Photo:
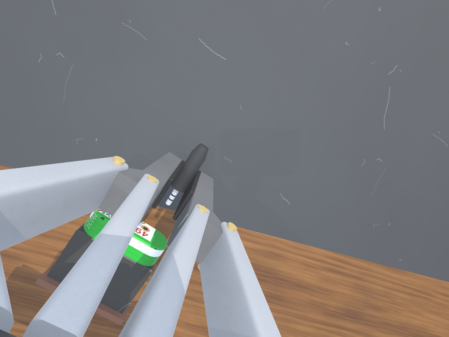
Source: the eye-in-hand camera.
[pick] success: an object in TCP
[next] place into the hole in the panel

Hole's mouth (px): [145, 228]
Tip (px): [167, 204]
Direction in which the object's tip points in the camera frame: [-0.54, 0.81, 0.23]
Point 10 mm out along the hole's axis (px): [153, 217]
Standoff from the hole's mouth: 26.8 mm
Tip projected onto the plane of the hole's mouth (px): [146, 234]
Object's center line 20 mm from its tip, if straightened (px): [184, 180]

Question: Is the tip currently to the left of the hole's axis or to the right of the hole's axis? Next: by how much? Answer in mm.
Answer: 2.9 mm right

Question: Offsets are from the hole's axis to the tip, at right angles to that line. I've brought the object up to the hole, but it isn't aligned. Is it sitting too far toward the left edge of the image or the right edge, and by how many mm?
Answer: The right edge, 2.9 mm

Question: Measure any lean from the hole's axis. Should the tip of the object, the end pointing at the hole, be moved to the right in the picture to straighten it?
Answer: No

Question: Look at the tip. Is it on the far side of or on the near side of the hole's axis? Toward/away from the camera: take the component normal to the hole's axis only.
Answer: Near side

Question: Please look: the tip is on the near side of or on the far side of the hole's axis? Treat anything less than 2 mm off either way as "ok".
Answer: Near side
